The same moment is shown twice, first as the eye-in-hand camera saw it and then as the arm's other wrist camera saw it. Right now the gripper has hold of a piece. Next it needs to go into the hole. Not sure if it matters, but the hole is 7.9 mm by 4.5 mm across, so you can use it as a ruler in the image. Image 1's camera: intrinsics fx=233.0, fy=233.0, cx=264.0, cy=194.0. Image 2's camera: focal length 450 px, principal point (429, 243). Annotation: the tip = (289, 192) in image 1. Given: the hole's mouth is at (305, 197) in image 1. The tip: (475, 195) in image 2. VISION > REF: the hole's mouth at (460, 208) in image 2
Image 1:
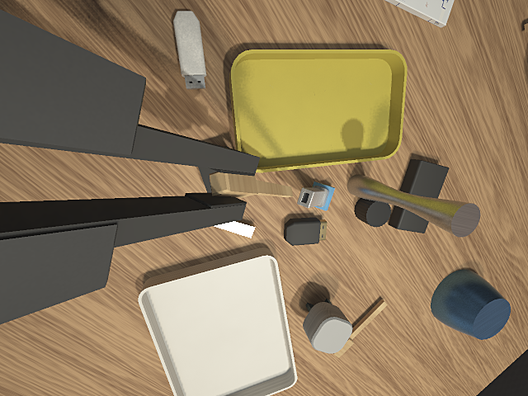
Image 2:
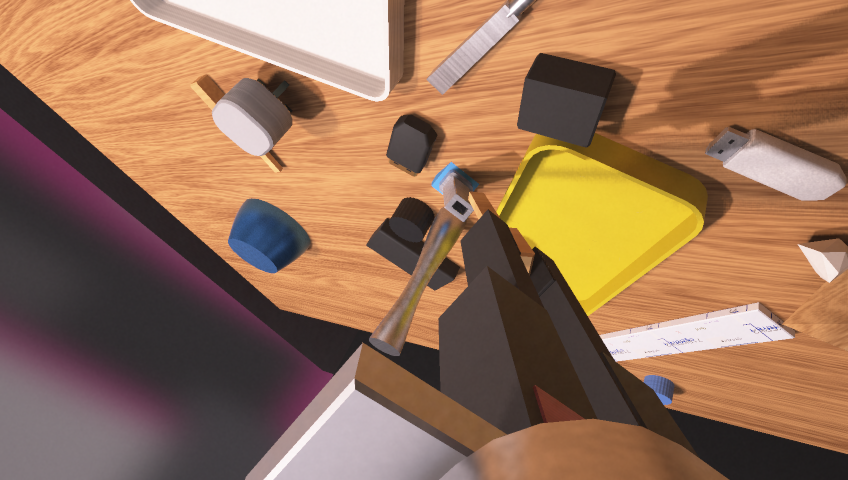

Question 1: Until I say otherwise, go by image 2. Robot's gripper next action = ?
Swing the piece's rear end 4 degrees left, pivoting on its tip. Turn it 31 degrees clockwise, as seen from its rear end. Shift the piece 10 mm left and 6 mm to the far side. Then slide it straight in.
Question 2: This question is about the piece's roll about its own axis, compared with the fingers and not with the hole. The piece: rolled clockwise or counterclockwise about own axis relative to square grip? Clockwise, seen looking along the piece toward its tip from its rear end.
Counterclockwise
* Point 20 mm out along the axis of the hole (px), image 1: (296, 198)
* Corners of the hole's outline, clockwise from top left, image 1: (304, 192), (309, 193), (306, 203), (300, 201)
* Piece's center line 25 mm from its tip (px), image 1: (276, 190)
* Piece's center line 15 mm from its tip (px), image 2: (481, 204)
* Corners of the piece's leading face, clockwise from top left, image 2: (469, 191), (483, 192), (482, 200), (468, 199)
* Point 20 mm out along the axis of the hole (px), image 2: (462, 220)
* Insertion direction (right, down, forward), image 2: [0.00, -0.38, 0.93]
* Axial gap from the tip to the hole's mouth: 6 mm
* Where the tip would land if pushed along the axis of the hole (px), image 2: (474, 192)
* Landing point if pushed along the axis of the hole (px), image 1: (292, 192)
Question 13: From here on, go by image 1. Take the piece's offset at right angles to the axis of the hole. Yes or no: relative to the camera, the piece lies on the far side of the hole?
Yes
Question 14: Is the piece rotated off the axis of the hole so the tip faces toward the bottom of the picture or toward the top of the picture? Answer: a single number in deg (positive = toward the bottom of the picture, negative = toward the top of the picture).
4
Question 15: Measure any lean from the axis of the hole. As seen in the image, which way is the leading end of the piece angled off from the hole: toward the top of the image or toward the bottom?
bottom
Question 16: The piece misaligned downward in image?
No
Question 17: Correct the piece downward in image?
Yes
